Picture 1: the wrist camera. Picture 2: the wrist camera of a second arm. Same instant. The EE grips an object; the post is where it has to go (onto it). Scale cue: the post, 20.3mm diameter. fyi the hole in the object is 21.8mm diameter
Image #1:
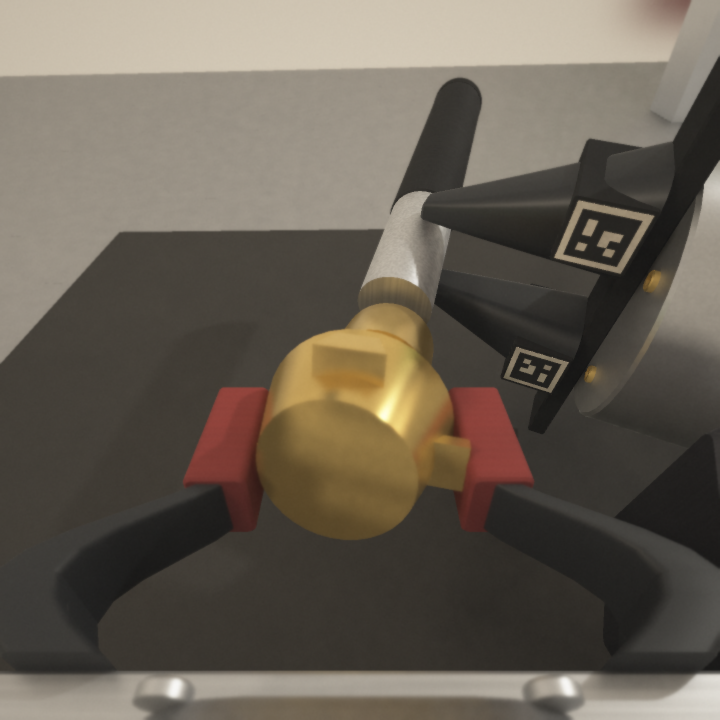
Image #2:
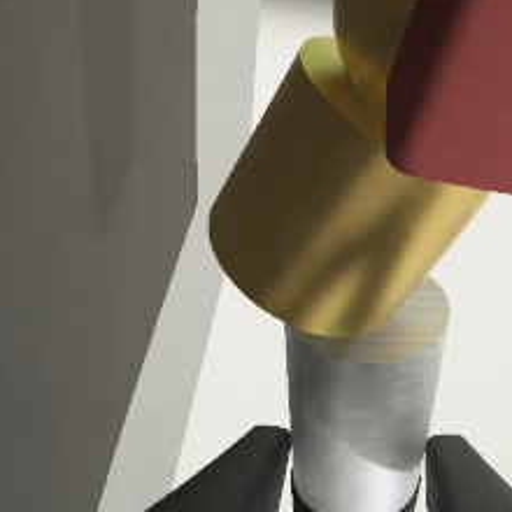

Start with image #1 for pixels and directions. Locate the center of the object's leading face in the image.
(387, 346)
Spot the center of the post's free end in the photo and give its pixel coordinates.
(394, 307)
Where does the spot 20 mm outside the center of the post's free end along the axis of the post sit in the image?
(376, 362)
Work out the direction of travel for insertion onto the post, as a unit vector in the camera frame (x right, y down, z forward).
[0.26, -0.74, 0.62]
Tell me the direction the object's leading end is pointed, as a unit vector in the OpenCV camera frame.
[0.20, -0.37, 0.91]
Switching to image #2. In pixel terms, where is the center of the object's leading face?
(306, 255)
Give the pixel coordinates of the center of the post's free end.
(367, 305)
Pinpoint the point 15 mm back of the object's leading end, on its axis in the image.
(370, 161)
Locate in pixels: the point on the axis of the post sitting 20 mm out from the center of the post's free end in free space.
(374, 168)
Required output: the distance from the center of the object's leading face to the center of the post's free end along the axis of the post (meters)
0.0079 m
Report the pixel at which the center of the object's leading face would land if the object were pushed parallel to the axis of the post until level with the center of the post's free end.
(306, 303)
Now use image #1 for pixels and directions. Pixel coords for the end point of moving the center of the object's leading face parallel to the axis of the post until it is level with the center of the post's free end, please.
(394, 326)
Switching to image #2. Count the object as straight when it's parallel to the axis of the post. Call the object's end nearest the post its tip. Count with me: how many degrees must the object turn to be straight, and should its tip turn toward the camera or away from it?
4 degrees, toward the camera.
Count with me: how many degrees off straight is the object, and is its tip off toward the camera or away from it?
4 degrees, away from the camera.
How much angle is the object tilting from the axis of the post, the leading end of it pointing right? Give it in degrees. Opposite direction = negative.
-27
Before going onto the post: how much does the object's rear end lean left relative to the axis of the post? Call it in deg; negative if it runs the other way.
-27
